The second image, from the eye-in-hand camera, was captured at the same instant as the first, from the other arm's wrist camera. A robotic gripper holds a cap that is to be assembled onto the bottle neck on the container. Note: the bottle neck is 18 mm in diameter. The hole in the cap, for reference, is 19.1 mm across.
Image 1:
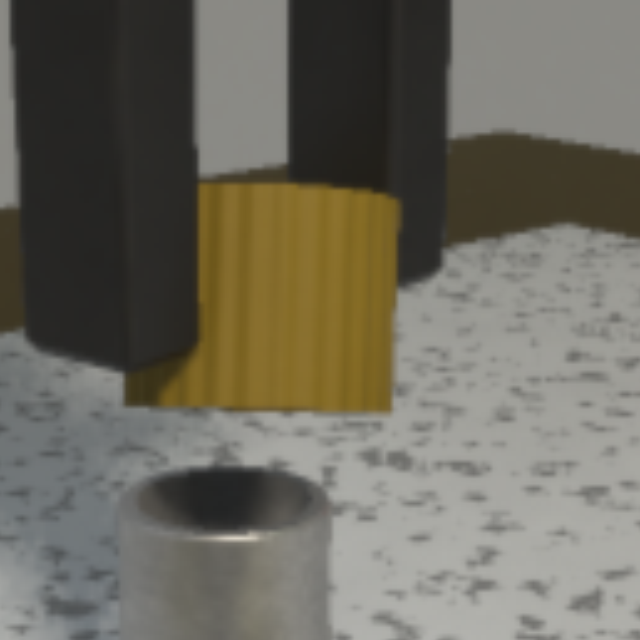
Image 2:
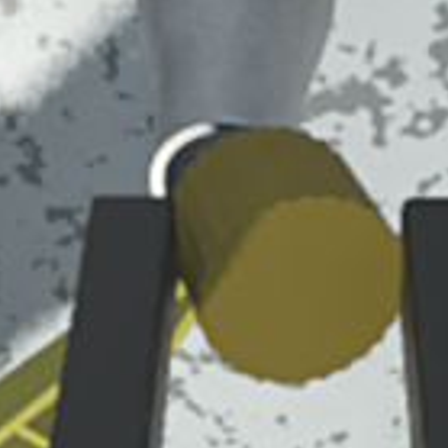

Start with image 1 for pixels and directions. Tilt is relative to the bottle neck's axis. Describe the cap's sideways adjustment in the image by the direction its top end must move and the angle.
Left, 2°
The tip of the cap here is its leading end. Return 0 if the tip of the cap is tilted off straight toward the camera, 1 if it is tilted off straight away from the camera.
0
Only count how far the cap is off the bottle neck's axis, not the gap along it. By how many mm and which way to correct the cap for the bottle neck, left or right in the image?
2.9 mm left
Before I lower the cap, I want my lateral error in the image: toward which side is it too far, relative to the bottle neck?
The right.
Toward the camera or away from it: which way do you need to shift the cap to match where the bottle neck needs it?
Toward
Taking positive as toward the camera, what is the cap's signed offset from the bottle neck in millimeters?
-3.6 mm
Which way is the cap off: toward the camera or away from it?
Away from the camera, 3.6 mm.
